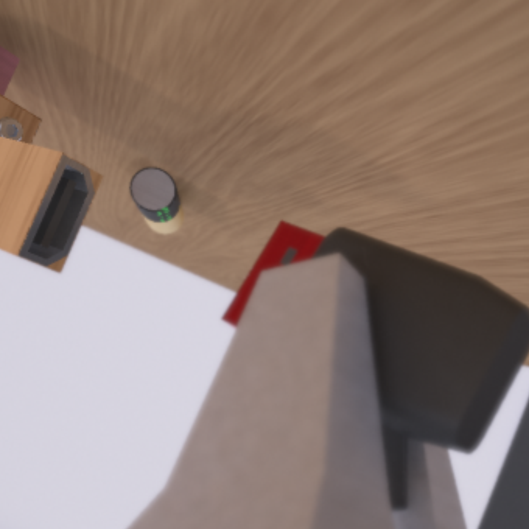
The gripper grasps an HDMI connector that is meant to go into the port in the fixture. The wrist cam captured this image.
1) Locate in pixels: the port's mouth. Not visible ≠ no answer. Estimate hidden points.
[61, 214]

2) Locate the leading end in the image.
[259, 276]

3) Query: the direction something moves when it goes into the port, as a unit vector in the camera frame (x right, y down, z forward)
[-0.81, -0.30, 0.50]

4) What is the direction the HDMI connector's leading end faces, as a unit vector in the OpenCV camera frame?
[-0.80, -0.37, 0.48]

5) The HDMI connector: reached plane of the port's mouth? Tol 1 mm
no

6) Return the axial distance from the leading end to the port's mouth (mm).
43.2

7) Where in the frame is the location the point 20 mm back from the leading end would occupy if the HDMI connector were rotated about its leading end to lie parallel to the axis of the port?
[393, 320]

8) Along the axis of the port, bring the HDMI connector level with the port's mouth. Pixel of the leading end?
[59, 210]

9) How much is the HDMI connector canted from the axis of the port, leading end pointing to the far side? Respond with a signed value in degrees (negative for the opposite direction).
-1

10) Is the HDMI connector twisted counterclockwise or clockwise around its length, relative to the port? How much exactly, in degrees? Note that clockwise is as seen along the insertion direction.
8° clockwise

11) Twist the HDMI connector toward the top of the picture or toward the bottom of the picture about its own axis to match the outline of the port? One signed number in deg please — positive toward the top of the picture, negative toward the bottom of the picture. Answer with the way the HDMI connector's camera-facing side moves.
-8

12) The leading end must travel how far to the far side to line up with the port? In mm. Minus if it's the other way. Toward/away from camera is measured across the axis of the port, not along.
0.6

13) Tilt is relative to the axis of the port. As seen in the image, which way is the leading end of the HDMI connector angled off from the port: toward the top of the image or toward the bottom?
top

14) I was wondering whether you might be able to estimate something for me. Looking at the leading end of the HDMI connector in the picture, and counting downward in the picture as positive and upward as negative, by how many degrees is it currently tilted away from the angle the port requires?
-4°
